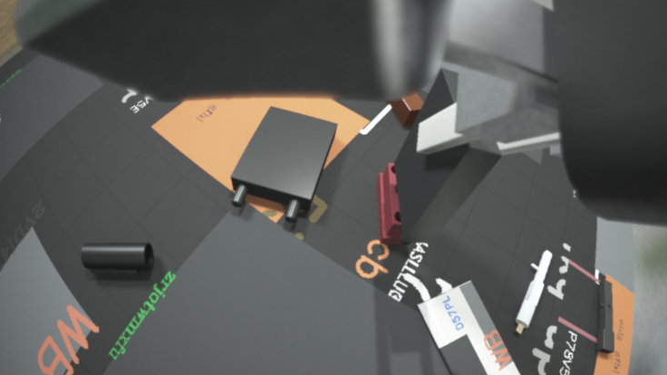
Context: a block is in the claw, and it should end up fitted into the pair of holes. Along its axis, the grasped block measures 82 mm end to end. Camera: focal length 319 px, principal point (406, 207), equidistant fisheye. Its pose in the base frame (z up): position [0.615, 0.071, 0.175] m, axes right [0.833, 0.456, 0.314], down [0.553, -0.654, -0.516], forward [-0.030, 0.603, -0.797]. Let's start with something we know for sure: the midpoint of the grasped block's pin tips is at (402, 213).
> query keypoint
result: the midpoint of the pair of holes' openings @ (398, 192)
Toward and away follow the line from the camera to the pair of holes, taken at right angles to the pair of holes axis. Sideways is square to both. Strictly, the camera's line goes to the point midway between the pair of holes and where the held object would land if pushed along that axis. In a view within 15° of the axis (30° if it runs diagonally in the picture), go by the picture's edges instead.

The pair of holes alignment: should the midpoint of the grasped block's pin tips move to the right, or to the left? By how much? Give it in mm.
8.1 mm left
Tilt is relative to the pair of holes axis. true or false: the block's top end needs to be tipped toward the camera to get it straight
true
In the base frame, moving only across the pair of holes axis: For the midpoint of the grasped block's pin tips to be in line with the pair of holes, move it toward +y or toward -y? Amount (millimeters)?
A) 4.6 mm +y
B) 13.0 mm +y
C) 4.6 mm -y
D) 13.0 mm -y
B
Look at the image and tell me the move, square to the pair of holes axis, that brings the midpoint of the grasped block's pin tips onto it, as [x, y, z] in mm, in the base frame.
[-9.3, 13.0, 0.0]
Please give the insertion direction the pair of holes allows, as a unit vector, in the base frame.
[0.00, 0.00, -1.00]
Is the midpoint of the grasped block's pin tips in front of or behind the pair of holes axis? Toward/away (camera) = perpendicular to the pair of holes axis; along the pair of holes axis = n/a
in front
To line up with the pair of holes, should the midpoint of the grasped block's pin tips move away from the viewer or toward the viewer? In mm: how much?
13.8 mm away
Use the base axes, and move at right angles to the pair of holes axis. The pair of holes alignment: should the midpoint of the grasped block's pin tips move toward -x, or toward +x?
-x
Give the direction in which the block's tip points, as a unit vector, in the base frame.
[0.00, -0.06, -1.00]
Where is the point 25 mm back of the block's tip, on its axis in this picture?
(417, 188)
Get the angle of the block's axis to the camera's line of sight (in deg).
39
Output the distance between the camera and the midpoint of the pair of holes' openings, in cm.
19.6 cm
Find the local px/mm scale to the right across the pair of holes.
1.6
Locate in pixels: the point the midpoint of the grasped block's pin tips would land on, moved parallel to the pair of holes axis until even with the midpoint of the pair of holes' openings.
(401, 214)
